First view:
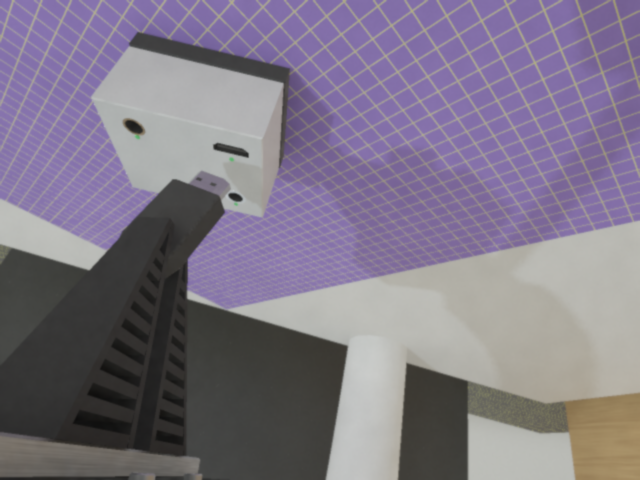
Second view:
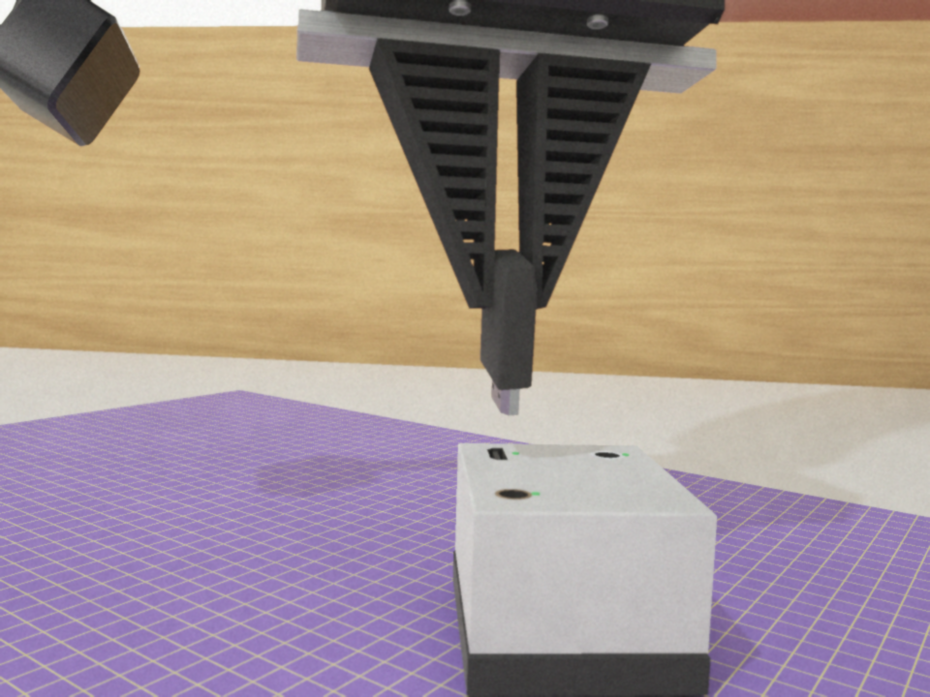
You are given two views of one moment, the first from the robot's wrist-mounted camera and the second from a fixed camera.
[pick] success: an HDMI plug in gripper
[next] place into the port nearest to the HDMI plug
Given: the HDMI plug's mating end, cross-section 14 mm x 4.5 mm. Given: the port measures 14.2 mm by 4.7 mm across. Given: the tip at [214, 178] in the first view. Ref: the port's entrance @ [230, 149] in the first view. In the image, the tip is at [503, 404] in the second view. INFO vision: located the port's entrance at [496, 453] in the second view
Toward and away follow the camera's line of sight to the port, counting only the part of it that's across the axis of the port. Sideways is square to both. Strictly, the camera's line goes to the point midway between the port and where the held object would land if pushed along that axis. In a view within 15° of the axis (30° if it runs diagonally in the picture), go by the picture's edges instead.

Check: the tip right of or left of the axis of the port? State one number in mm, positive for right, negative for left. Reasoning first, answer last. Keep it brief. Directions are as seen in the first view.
Tip at [214, 178], port at [230, 149]
Gap along the axis ≈ 14.1 mm
Pushed straight in, it lands at [226, 150]
Its miss has a component of 3.9 px left
Scale that way ≈ 2.71 px/mm
Offset = 3.9 / 2.71 = 1.4 mm
=> -1.4
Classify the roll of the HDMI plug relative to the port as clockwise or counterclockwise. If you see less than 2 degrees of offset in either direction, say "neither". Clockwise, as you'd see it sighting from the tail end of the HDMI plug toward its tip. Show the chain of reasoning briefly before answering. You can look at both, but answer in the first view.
Across its tip, its midline runs from [198, 172] to [230, 184]
Matched to the port, that would run from [198, 170] to [230, 186]
So it's rolled about 10° counterclockwise
=> Counterclockwise
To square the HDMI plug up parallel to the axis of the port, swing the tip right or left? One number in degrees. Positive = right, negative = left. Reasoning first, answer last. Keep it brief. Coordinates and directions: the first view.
Tip at [214, 178]
20 mm back along its center line: [180, 216]
If it were straight, that would be at [195, 222]
The difference has a component of 15.9 px left
At about 3.08 px/mm, that's 15.9 / 3.08 = 5.2 mm
Its tail end leans asin(5.2 / 20) = 15° that way, so its tip points right
=> -15
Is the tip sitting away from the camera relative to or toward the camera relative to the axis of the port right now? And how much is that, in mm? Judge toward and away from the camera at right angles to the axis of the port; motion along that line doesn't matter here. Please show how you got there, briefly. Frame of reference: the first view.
The first view: tip at [214, 178], port at [230, 149]
The second view: tip at [503, 404], port at [496, 453]
Let g be the gap along the axis, d the offset away from the first view's camera, and s the offset to the right in the first view
s ≈ -1.4 mm
In the first view it looks 12.0 mm out along the axis: 0.78 g + 0.63 d = 12.0
In the second view it looks 1.3 mm across the axis (right is positive): 0.98 d + 0.22 s = 1.3
Solving: g = 14.1 mm, d = 1.6 mm
=> Away, 1.6 mm
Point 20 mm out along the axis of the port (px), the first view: [213, 190]
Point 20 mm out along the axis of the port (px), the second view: [499, 382]
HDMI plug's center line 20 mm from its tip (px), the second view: [506, 336]
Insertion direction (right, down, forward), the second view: [-0.03, 0.99, 0.12]
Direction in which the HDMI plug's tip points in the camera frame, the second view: [-0.02, 0.93, 0.38]
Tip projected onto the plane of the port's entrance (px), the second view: [501, 455]
